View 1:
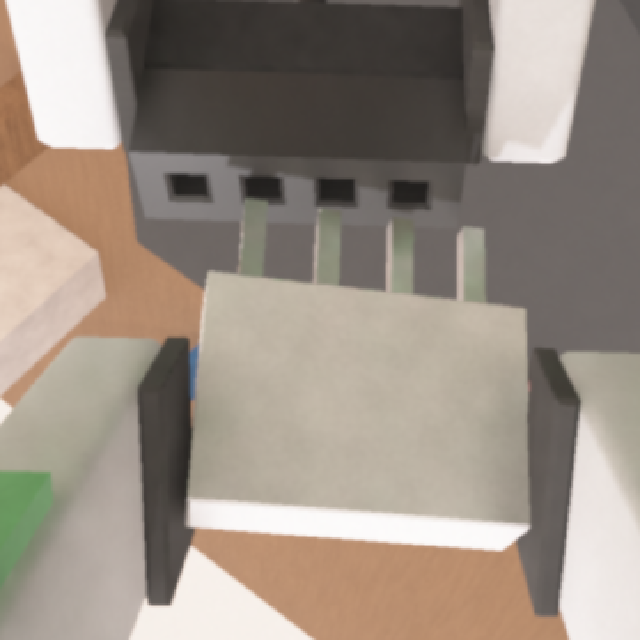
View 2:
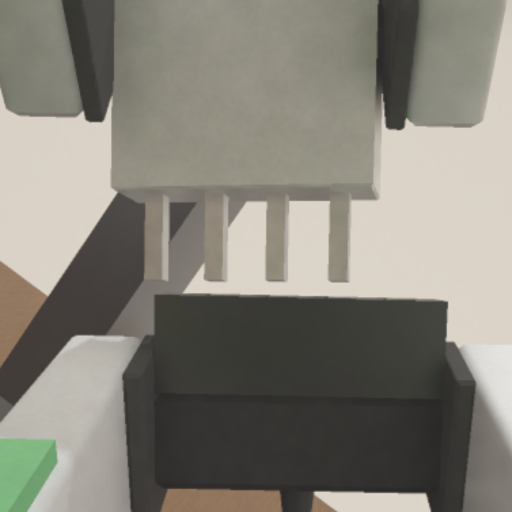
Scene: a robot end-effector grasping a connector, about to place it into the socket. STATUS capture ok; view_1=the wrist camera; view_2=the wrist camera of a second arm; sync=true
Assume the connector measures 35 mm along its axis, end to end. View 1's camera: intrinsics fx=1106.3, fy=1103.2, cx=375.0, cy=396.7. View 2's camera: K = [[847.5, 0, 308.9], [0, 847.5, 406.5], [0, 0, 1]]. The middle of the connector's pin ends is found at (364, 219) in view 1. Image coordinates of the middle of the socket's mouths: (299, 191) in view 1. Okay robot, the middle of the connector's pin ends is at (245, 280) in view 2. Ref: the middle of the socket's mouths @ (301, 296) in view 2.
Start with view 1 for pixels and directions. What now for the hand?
Tilt the connector's back end 6° to the near side, pivoting on its leading end. Roll it 10° counterclockwise, as seen from its back end. Move the connector 7.2 mm left and 1.9 mm to the near side. Then slide it straight in.
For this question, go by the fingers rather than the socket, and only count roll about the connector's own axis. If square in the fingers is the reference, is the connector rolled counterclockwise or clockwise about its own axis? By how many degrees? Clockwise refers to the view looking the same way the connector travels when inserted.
10° clockwise
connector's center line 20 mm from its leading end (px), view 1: (360, 387)
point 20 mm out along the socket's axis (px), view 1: (289, 349)
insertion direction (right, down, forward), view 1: [0.02, -0.88, 0.48]
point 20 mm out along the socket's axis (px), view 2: (304, 131)
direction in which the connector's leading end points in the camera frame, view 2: [-0.02, 1.00, 0.05]
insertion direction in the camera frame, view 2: [-0.02, 0.99, 0.15]
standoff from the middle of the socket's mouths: 1.8 mm
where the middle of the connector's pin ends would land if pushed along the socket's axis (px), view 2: (245, 295)
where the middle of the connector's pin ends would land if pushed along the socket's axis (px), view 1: (365, 206)
